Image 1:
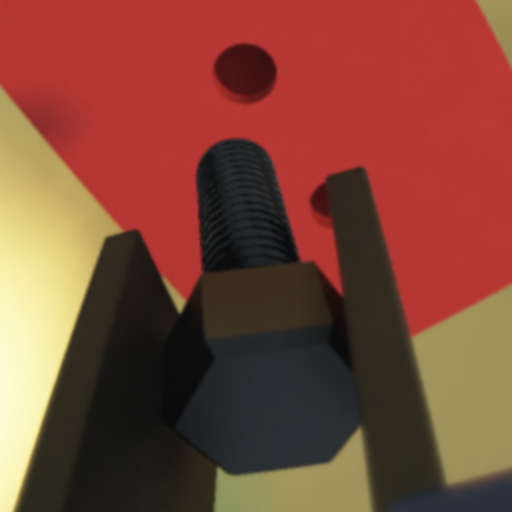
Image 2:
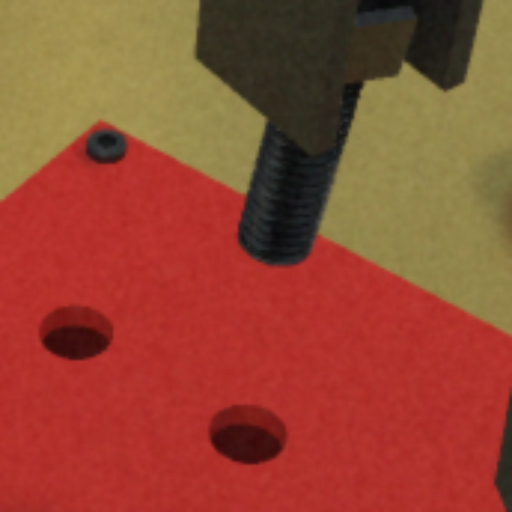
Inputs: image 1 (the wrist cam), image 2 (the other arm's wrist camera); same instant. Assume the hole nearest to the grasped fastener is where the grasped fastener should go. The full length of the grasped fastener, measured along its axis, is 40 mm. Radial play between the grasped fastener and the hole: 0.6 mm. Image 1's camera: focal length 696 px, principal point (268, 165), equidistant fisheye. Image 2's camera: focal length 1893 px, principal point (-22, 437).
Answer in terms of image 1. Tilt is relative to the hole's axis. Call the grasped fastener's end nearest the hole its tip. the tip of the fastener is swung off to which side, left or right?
left
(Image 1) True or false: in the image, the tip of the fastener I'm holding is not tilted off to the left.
False
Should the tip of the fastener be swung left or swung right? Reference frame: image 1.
It should be swung right.
